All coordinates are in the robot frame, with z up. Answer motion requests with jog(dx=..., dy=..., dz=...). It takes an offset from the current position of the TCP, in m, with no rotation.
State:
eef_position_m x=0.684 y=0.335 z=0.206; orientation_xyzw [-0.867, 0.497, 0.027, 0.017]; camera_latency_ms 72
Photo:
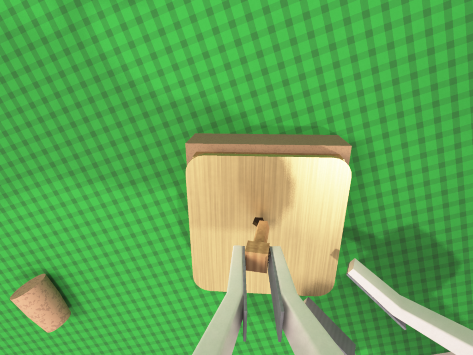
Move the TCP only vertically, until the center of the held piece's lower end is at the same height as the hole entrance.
jog(dx=0.000, dy=0.000, dz=-0.005)
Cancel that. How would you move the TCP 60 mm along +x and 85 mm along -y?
jog(dx=0.060, dy=-0.085, dz=0.000)
